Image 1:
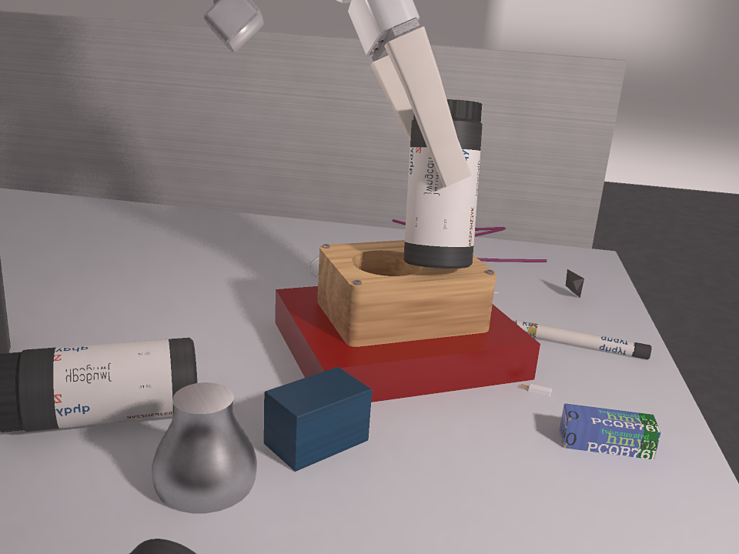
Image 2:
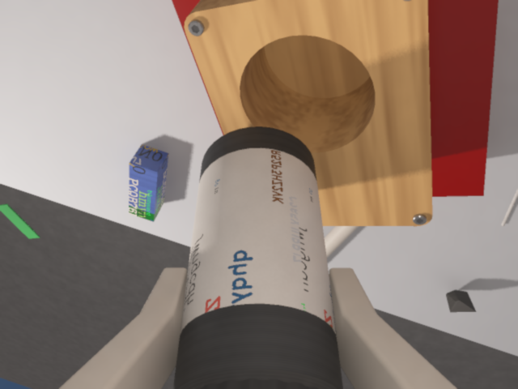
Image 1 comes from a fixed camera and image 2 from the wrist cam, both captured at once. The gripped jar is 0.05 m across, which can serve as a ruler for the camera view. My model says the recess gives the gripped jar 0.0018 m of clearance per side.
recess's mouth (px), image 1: (387, 262)
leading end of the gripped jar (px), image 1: (437, 264)
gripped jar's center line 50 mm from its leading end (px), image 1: (442, 195)
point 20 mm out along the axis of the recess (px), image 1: (389, 237)
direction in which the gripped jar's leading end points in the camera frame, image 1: [-0.05, 0.99, 0.14]
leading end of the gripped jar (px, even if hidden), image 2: (258, 168)
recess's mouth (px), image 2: (305, 99)
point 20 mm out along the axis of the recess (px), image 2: (296, 130)
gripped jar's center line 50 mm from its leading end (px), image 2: (258, 261)
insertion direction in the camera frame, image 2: [0.25, -0.69, 0.68]
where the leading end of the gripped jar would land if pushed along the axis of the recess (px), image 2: (261, 158)
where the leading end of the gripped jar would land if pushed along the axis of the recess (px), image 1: (436, 272)

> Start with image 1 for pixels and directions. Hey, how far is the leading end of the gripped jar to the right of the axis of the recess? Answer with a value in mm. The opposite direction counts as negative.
+36.8

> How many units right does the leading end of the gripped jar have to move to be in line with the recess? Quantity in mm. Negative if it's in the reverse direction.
-36.8

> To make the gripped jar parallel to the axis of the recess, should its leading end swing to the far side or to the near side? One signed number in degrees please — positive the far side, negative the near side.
+14

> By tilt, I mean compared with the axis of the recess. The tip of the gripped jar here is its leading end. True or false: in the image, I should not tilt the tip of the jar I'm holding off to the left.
False

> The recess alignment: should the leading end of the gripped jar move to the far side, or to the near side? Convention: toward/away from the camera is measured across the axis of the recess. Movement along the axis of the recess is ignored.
far side
